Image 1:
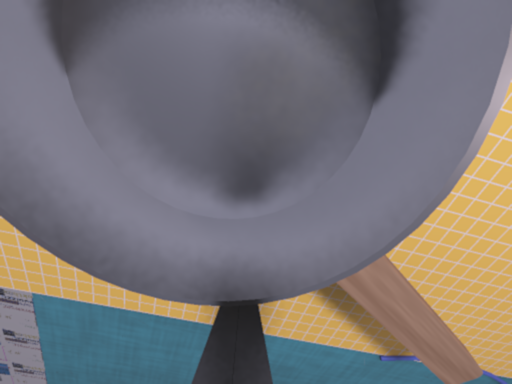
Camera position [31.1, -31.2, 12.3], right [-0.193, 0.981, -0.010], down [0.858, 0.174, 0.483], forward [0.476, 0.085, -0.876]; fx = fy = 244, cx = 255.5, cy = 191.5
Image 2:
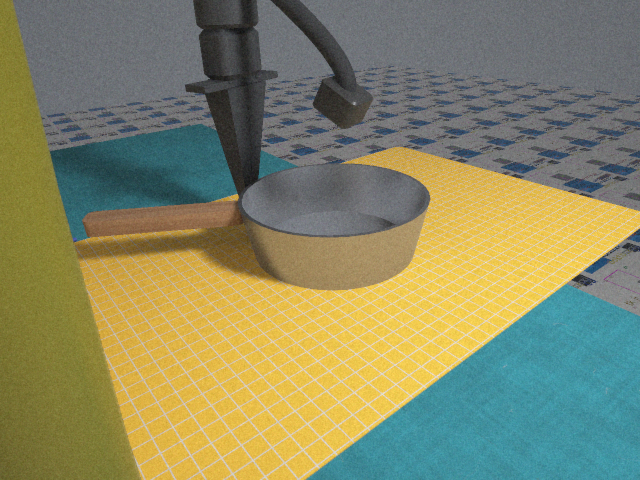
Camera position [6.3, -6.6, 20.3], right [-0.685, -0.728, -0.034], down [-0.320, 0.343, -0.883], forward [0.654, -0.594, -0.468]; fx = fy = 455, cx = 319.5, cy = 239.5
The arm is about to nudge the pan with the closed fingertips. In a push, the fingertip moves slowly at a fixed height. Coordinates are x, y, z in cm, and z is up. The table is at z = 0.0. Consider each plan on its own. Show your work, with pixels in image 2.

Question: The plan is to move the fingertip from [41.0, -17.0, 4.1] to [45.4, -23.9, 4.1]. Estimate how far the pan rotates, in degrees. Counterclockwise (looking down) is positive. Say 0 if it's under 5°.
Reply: Center of mass: [325, 229]
Path: [123, 235] to [176, 196]
Looking along the push, its line passes 14.5 cm left of the center of mass.
Pushing on the left turns it clockwise.
Answer: -23

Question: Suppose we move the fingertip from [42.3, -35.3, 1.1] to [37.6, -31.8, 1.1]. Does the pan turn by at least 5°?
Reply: Center of mass: [325, 229]
Path: [291, 200] to [294, 222]
Looking along the push, its line passes 2.6 cm right of the center of mass.
Pushing on the right turns it counterclockwise.
Answer: Yes.
